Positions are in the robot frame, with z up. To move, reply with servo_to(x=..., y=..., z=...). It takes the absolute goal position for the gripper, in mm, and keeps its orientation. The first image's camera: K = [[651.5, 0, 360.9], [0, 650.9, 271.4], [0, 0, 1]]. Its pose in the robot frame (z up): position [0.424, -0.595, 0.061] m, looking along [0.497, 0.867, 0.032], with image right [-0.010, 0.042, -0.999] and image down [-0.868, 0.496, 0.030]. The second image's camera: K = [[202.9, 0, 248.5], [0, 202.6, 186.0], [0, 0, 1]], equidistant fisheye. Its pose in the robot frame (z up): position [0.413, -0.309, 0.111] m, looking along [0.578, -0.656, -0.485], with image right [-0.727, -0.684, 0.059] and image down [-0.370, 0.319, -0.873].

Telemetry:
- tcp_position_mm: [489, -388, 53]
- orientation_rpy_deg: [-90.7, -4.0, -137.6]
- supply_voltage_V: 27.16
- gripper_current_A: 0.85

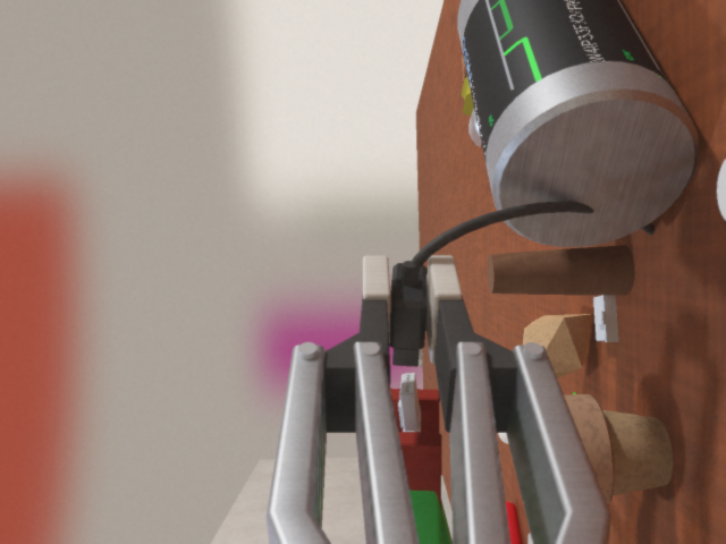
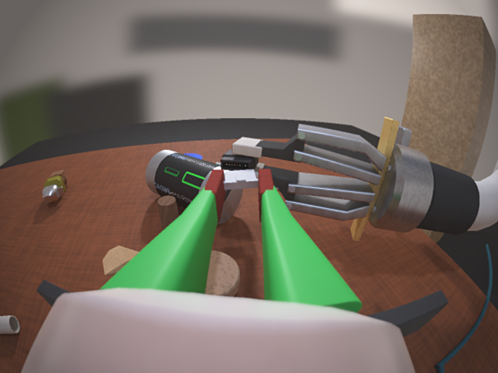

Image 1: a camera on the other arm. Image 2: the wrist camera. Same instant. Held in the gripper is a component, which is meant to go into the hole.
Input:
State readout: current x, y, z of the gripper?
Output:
[489, -388, 53]
